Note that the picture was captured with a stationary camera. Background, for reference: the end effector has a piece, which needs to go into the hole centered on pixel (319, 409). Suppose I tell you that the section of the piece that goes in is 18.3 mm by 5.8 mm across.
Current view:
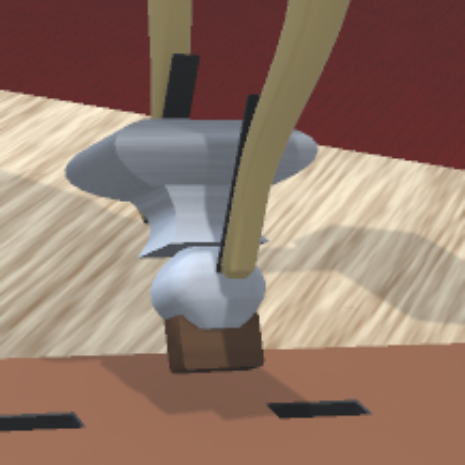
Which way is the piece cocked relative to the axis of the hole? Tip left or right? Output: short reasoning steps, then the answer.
Tip at [217, 370]
30 mm back along its center line: [199, 220]
If it were straight, that would be at [234, 224]
The difference has a component of 37.4 px left
At about 5.12 px/mm, that's 37.4 / 5.12 = 7.3 mm
Its back end leans asin(7.3 / 30) = 14° that way, so its tip points right
Answer: Right

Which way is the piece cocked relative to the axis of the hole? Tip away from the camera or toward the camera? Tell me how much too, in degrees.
Toward, 28°

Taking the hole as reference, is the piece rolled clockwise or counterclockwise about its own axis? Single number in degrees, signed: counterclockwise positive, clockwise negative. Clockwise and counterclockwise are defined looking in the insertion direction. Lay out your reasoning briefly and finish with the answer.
Across its tip, its midline runs from [179, 371] to [255, 368]
Matched to the hole, that would run from [176, 373] to [258, 366]
So it's rolled about 10° counterclockwise
Answer: 10

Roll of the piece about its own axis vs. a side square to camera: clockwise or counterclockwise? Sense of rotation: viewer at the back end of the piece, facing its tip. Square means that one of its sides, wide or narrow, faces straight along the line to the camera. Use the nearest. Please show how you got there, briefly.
Across its tip, its midline runs from [179, 371] to [255, 368]
Square to the camera, that would run from [173, 375] to [261, 364]
So it's rolled about 31° counterclockwise
Answer: Counterclockwise

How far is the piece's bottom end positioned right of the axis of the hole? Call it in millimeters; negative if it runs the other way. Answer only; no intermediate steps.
-20.8

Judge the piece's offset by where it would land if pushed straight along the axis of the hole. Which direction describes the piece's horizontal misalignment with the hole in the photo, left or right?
Left

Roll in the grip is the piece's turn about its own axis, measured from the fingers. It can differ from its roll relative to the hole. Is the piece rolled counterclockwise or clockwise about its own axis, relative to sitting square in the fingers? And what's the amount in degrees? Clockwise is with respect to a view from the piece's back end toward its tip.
0°

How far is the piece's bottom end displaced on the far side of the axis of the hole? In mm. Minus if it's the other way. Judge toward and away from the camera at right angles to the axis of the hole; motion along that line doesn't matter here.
-10.4

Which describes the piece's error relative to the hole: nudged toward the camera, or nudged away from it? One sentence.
It's nudged toward the camera.
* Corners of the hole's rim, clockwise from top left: [267, 404], [356, 400], [370, 413], [280, 417]
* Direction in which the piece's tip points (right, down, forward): [0.12, 0.97, -0.20]
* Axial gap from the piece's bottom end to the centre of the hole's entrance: 9.6 mm
